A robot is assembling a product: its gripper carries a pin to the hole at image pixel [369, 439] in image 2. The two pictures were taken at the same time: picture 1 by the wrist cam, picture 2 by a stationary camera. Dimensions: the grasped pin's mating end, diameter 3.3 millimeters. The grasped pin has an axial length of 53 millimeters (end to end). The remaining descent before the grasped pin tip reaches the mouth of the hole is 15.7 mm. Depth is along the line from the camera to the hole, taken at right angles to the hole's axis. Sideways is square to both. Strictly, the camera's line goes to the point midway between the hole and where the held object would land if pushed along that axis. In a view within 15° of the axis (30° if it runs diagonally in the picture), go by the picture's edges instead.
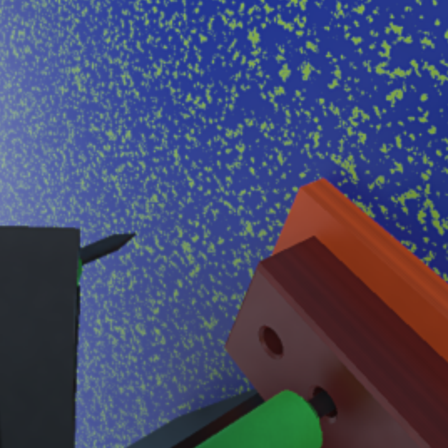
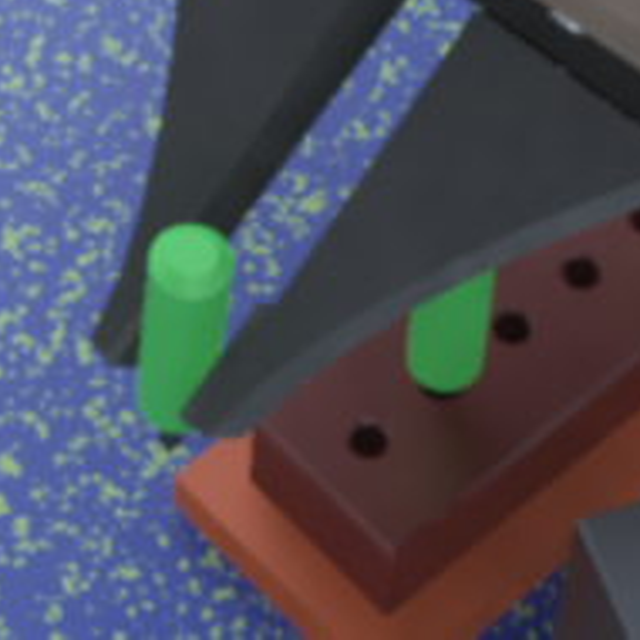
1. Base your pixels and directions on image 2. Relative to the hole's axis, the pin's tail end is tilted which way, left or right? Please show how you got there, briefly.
Tip at (168, 453)
50 mm back along its center line: (191, 266)
If it were straight, that would be at (175, 244)
The difference has a component of 17.9 px right
At about 8.39 px/mm, that's 17.9 / 8.39 = 2.1 mm
Its tail end leans asin(2.1 / 50) = 2° that way, so its tip points left
Answer: Right
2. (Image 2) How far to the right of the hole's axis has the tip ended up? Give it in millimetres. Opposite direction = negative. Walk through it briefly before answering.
Tip at (168, 453), hole at (369, 439)
Gap along the axis ≈ 15.7 mm
Pushed straight in, it lands at (166, 512)
Its miss has a component of 196.7 px left
Scale that way ≈ 7.55 px/mm
Offset = 196.7 / 7.55 = 26.1 mm
Answer: -26.1
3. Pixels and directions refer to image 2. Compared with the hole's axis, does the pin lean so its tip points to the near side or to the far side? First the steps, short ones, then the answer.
If it were straight, the pin would be seen about 29° from end-on
It's seen about 26° from end-on
Its tail end leans 29 - 26 = 3° to the near side, so its tip points to the far side
Answer: Far side
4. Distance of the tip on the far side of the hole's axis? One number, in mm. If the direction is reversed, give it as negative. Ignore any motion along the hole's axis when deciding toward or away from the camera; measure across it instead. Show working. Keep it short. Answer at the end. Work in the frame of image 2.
Image 2: tip at (168, 453), hole at (369, 439)
Image 1: tip at (135, 233), hole at (270, 342)
Let g be the gap along the axis, d the offset away from image 2's camera, and s the offset to the right in image 2
s ≈ -26.0 mm
In image 2 it looks -4.8 mm out along the axis: 0.5 g + 0.87 d + 0.04 s = -4.8
In image 1 it looks 13.0 mm out along the axis: 0.81 g - 0.52 d + 0.26 s = 13.0
Solving: g = 15.8 mm, d = -13.4 mm
Answer: -13.4
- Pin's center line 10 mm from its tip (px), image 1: (93, 251)
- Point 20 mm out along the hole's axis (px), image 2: (377, 361)
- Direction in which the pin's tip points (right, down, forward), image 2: [-0.04, 0.59, 0.81]
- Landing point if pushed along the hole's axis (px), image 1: (194, 211)
